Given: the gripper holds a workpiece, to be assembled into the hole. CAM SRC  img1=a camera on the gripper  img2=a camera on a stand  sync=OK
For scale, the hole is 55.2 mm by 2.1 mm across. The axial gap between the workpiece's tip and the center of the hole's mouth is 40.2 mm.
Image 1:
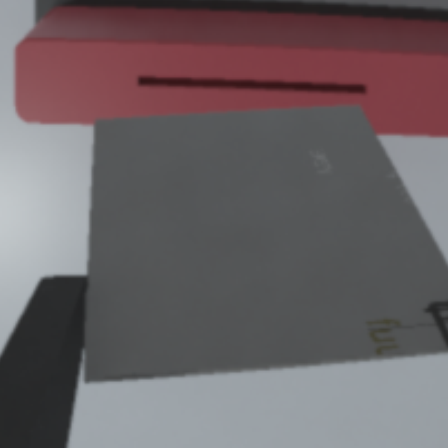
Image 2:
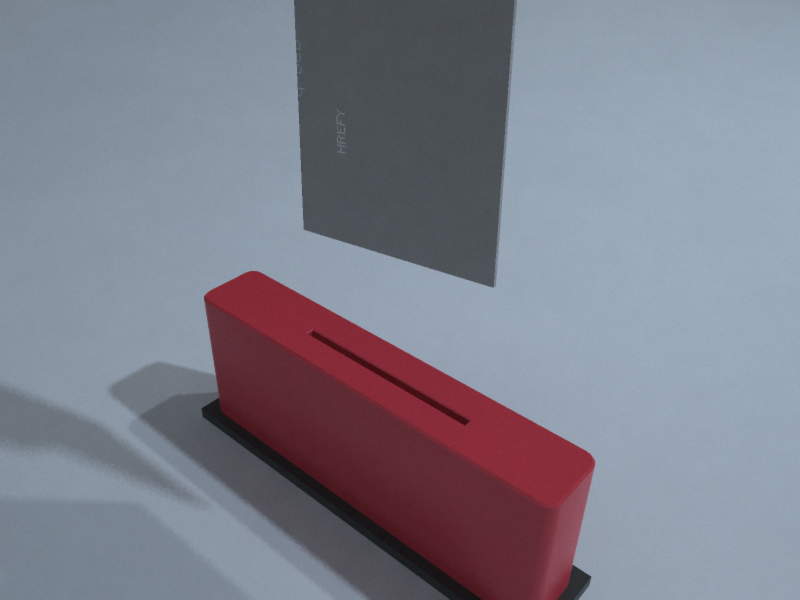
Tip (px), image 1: [228, 113]
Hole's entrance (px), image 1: [252, 84]
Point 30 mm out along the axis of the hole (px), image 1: [255, 118]
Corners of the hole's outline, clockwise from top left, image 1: [139, 76], [365, 85], [365, 93], [139, 85]
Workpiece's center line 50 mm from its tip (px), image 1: [258, 232]
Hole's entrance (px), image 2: [383, 373]
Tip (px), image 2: [392, 256]
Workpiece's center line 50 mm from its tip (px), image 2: [394, 23]
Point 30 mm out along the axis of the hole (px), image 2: [383, 277]
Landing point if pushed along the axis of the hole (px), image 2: [390, 390]
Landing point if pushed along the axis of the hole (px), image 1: [229, 68]
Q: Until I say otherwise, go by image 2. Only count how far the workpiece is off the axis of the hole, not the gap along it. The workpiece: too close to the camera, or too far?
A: Too close
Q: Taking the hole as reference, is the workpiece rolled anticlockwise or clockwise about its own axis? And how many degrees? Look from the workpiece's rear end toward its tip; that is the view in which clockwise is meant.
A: Anticlockwise, 3.4°
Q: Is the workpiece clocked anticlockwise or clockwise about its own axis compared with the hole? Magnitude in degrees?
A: Anticlockwise, 3.4°
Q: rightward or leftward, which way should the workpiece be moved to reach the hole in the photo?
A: leftward
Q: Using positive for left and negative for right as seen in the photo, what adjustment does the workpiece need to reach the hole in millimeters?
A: +1.9 mm
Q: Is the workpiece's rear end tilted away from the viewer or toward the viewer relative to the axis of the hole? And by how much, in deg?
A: Away, 9.0°
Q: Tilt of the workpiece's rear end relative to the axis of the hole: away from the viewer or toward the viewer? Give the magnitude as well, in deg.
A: Away, 9.0°
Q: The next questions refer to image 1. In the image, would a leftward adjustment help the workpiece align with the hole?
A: No
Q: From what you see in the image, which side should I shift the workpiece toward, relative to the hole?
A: The right
